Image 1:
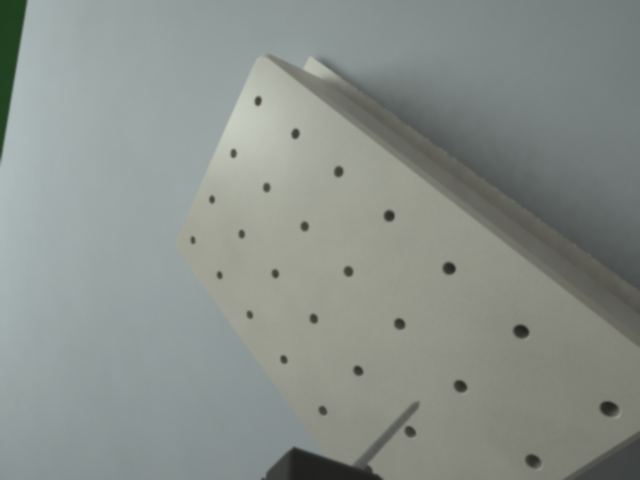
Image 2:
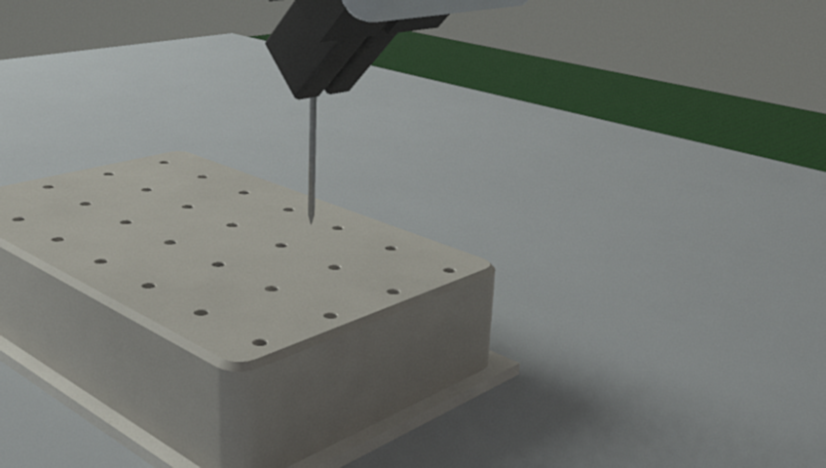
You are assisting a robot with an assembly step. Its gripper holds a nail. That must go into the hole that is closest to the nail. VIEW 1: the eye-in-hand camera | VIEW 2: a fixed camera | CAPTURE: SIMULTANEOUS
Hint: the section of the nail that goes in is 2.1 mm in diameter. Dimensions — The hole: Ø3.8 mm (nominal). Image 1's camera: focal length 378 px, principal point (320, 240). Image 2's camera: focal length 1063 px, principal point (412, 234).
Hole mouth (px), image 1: (460, 387)
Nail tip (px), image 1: (419, 401)
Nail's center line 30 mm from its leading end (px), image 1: (366, 457)
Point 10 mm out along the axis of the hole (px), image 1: (450, 400)
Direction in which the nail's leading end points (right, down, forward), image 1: [0.59, -0.05, 0.81]
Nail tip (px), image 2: (311, 224)
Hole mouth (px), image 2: (334, 267)
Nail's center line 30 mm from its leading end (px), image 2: (312, 126)
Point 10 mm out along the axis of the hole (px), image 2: (335, 236)
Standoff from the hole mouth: 14 mm
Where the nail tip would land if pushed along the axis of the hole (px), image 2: (310, 266)
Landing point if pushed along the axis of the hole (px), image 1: (436, 383)

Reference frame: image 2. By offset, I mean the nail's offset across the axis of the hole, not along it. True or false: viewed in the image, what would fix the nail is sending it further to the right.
True

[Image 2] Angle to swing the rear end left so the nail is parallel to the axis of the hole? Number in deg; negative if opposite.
0.3

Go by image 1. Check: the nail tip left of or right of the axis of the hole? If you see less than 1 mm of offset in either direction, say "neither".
Left

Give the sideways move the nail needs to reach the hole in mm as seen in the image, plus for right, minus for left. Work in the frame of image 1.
+7 mm
